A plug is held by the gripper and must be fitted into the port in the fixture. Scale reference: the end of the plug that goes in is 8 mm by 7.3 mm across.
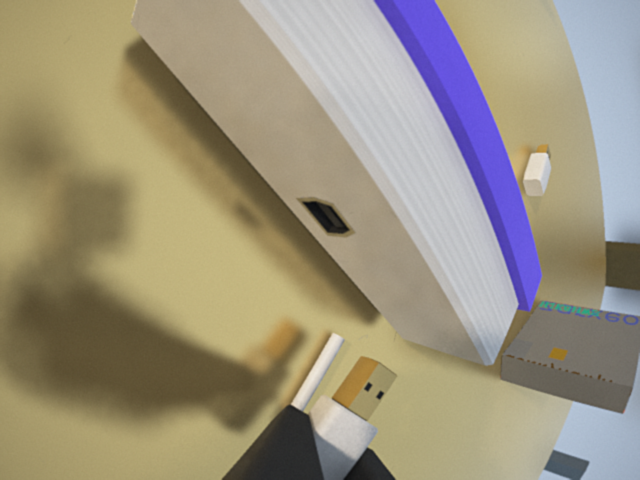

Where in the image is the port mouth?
(327, 217)

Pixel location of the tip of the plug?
(380, 366)

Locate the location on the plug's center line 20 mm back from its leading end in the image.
(329, 440)

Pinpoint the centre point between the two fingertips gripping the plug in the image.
(324, 435)

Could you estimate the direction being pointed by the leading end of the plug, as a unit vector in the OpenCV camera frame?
[0.58, -0.74, 0.35]

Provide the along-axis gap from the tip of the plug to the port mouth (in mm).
12.7 mm

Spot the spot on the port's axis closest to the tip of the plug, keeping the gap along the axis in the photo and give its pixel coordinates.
(283, 274)

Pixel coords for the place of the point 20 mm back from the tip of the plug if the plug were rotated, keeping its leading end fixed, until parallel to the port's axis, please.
(329, 441)

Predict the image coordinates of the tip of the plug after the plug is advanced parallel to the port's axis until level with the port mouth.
(409, 320)

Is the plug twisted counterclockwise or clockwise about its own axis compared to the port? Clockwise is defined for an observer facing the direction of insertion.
Counterclockwise

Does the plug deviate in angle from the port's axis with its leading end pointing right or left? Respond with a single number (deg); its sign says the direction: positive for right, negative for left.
1

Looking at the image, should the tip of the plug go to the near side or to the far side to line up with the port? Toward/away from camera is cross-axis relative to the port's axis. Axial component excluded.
Near side

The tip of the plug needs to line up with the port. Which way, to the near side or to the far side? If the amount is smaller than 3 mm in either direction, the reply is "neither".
Near side
